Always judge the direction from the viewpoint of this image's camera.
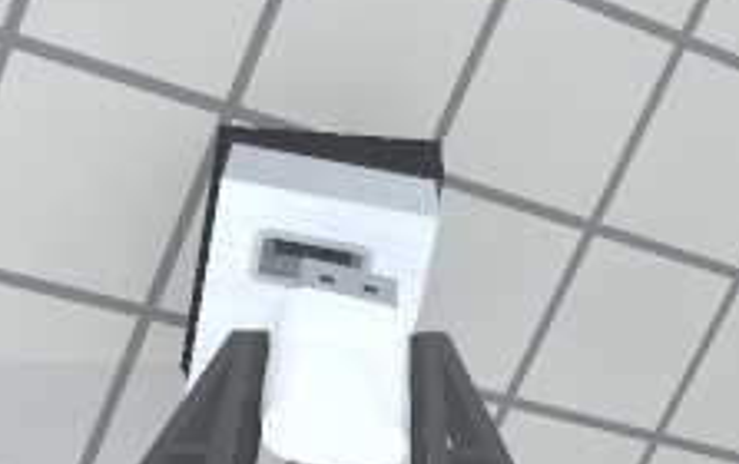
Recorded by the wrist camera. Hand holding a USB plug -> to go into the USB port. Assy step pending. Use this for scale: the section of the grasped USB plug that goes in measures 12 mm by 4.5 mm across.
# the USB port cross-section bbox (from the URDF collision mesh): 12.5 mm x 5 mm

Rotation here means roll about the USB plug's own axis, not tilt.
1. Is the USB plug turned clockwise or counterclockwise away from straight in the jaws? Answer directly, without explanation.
Clockwise
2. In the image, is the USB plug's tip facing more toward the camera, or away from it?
Away
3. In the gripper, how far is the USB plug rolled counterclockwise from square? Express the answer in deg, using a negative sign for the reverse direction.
-13.6
